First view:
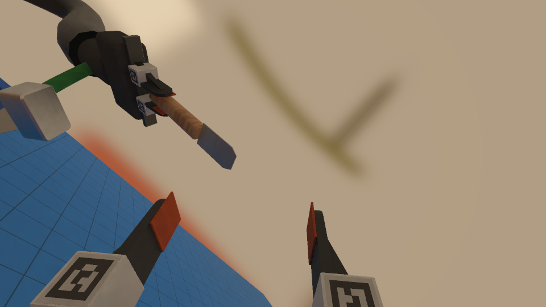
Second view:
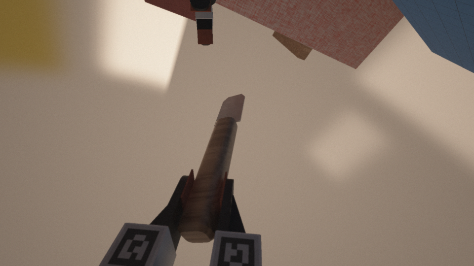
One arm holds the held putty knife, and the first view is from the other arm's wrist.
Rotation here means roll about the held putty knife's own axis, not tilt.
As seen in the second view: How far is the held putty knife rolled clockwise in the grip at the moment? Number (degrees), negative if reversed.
-20.3
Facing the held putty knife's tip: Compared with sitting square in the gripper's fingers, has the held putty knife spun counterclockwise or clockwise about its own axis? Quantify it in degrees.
20.3° clockwise
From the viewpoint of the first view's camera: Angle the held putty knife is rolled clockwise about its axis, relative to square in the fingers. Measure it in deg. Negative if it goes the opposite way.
+20.3
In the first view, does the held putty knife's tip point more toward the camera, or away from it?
toward
